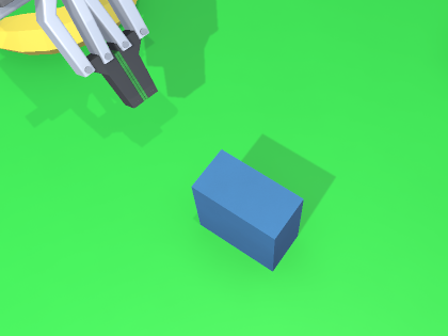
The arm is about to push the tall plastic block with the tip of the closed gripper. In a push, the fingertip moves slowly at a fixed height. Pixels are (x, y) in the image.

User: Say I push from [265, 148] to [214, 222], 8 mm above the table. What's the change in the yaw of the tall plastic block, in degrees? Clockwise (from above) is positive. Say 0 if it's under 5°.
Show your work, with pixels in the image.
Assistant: In the image, it goes mostly down.
The center of mass is at [248, 212]. Projected to the push's height, it's at [248, 226].
The push's line passes left of the center of mass.
Pushing down, left of the center of mass, turns it counterclockwise.
Answer: -52
